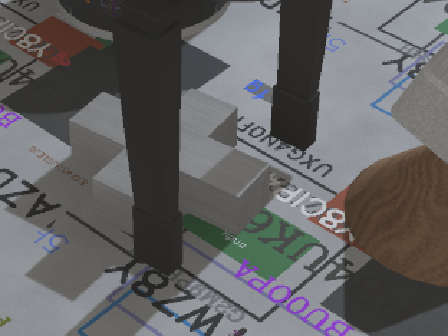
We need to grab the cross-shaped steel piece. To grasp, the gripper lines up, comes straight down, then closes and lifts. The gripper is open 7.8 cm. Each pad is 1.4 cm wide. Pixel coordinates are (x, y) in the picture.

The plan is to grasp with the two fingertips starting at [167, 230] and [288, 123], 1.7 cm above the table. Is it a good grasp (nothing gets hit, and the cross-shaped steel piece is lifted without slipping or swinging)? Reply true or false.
true
